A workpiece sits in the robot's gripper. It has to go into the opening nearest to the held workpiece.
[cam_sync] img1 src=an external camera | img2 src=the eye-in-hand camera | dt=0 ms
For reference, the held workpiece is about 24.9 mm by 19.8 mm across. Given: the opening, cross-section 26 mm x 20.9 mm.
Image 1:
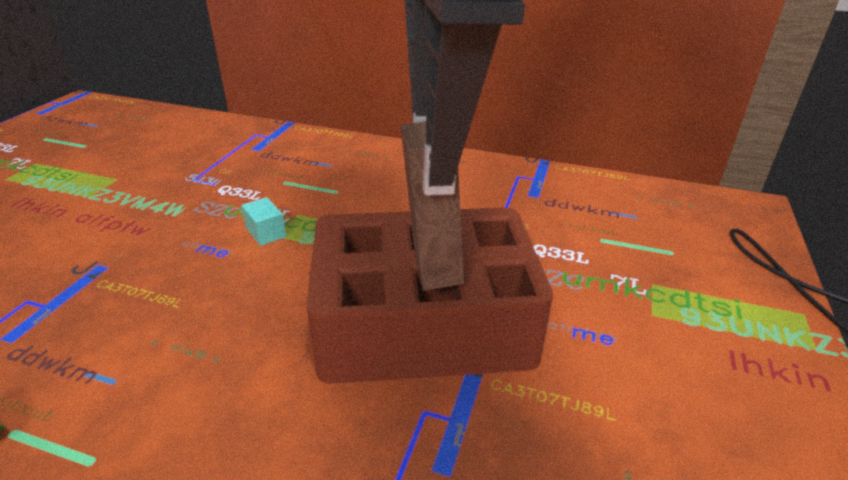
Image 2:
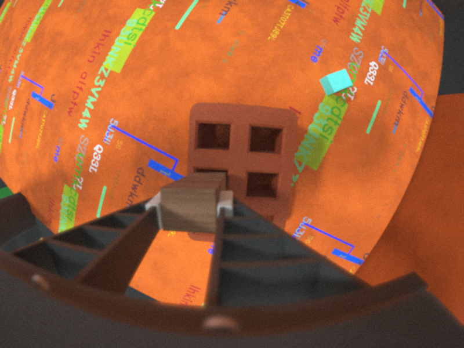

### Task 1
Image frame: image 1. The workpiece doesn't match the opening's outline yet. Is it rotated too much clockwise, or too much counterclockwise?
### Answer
It's rotated too much counterclockwise.
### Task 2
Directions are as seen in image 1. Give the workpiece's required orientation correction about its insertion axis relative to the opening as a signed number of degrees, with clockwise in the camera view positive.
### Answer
3.9°
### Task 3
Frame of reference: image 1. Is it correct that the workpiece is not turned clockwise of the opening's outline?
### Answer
Yes
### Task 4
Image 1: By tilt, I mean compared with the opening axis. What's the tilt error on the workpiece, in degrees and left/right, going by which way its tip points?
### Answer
5.0° right
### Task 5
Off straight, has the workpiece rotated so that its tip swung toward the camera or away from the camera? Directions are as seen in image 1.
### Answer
Away from the camera
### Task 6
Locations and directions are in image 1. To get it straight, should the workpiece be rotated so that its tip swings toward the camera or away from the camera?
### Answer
Toward the camera
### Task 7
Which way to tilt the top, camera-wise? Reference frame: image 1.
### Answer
Away from the camera.
